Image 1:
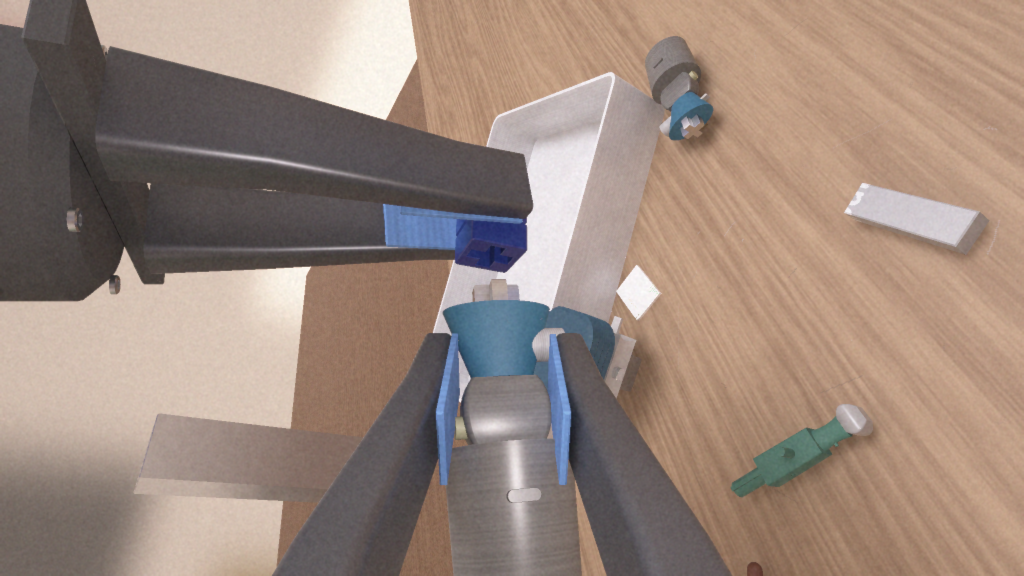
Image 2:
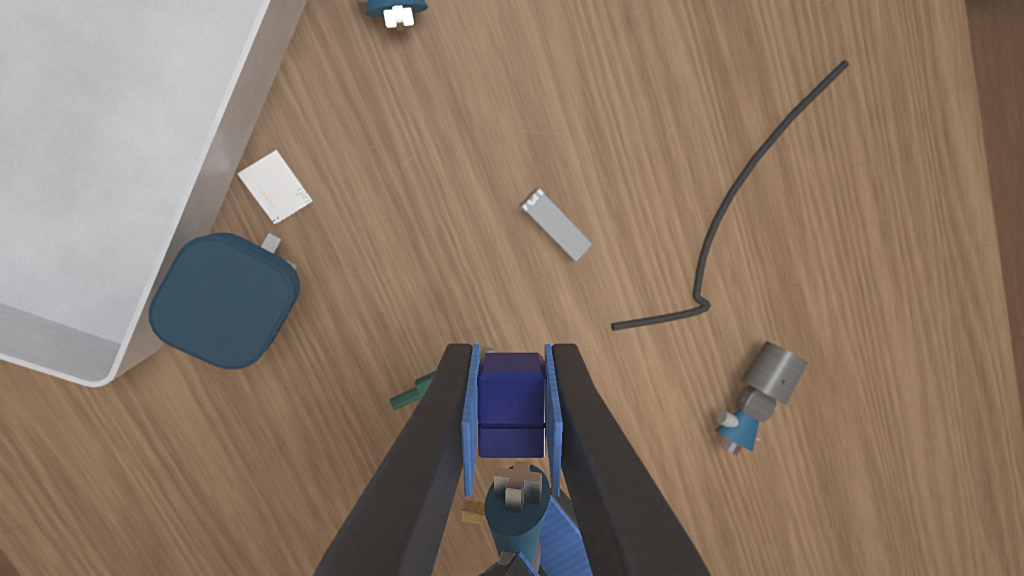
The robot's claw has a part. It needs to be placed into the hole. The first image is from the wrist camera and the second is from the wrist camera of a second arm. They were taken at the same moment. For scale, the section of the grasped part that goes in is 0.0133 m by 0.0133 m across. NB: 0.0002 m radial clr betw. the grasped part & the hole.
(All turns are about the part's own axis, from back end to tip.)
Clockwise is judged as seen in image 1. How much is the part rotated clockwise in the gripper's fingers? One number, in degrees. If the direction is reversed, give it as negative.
10
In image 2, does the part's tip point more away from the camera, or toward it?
toward
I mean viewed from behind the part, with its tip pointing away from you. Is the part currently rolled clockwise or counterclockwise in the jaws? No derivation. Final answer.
clockwise
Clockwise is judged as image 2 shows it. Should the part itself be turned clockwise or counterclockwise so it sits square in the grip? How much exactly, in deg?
10 degrees clockwise
